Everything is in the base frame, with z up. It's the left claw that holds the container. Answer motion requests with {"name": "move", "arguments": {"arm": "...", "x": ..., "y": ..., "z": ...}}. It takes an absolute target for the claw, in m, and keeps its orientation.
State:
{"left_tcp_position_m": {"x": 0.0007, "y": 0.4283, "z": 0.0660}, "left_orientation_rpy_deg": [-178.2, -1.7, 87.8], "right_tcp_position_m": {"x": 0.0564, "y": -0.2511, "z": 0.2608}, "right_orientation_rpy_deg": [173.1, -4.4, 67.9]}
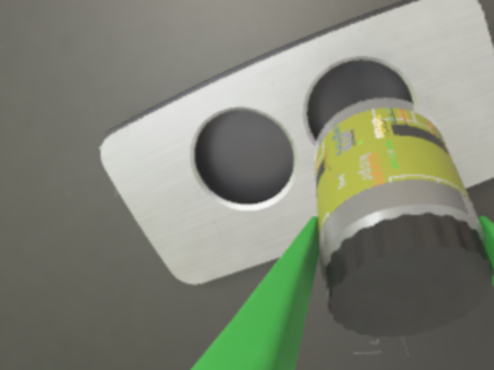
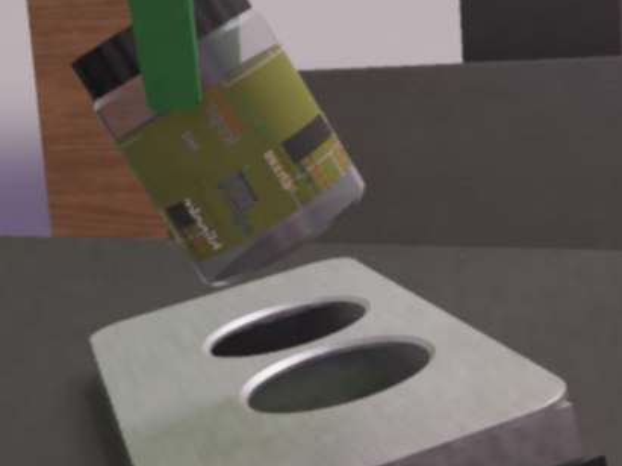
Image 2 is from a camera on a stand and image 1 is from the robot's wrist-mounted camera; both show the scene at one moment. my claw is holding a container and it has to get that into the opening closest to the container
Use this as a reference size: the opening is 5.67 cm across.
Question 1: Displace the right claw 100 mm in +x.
{"name": "move", "arguments": {"arm": "right", "x": 0.1564, "y": -0.2511, "z": 0.2608}}
